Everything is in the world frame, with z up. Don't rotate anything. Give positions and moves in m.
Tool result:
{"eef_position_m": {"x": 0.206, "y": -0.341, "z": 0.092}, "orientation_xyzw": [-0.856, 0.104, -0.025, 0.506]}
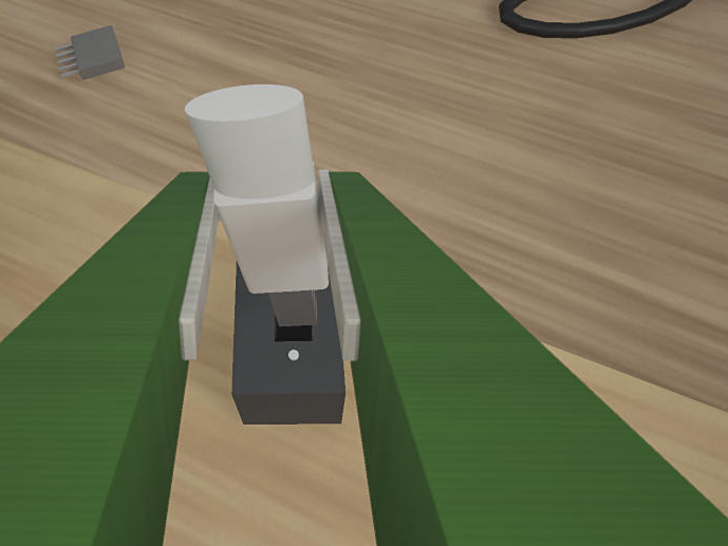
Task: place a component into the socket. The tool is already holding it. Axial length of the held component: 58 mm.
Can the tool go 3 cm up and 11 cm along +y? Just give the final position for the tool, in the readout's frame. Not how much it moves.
{"x": 0.206, "y": -0.231, "z": 0.122}
